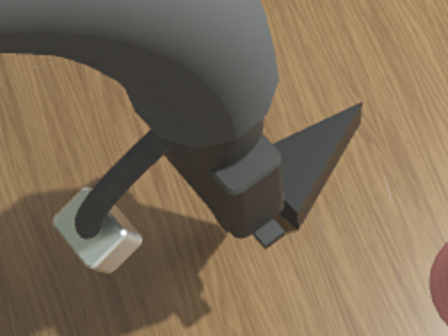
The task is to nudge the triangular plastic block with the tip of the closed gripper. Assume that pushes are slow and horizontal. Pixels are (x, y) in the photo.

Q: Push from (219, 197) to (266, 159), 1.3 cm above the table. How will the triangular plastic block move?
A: It slides, and turns clockwise by about 15° (seen from above).
